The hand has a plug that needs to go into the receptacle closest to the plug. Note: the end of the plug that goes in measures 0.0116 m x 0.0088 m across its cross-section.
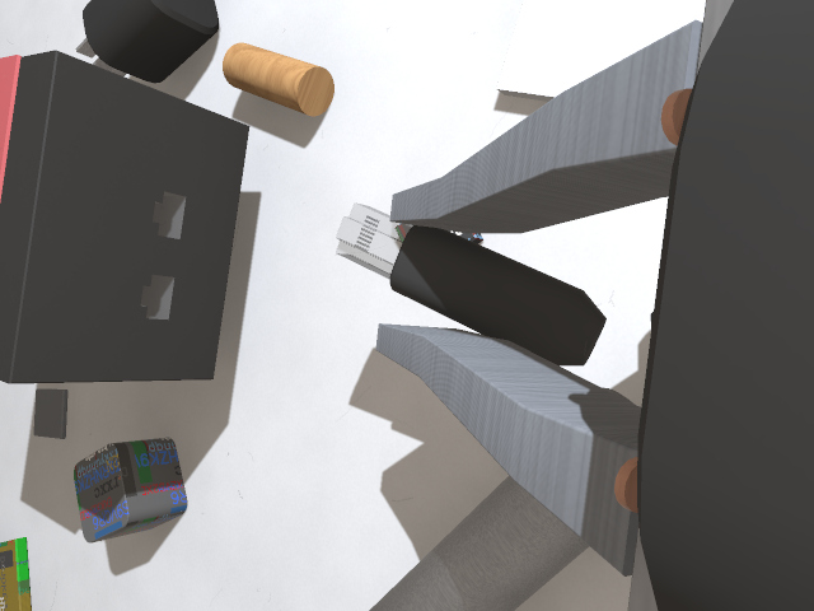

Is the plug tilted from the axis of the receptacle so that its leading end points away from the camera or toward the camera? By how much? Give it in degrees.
10° toward

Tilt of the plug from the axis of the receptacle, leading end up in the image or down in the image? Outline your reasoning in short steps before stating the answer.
Leading end at [351, 228]
50 mm back along its center line: [561, 326]
If it were straight, that would be at [569, 244]
The difference has a component of 85.3 px down in the image
At about 5.46 px/mm, that's 85.3 / 5.46 = 15.6 mm
Its back end leans asin(15.6 / 50) = 18° that way, so its leading end points up in the image
=> up

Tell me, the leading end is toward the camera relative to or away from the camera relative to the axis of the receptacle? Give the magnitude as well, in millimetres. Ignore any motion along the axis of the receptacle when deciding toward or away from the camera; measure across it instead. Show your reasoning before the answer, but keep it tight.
Leading end at [351, 228], receptacle at [172, 215]
Gap along the axis ≈ 65.1 mm
Pushed straight in, it lands at [171, 215]
Its miss has a component of 0.4 px toward the camera
Scale that way ≈ 3.19 px/mm
Offset = 0.4 / 3.19 = 0.1 mm
=> 0.1 mm toward

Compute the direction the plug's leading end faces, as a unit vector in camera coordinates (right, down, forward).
[-0.84, -0.42, 0.36]

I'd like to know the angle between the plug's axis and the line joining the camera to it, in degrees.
62

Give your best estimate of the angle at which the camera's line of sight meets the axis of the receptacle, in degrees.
35
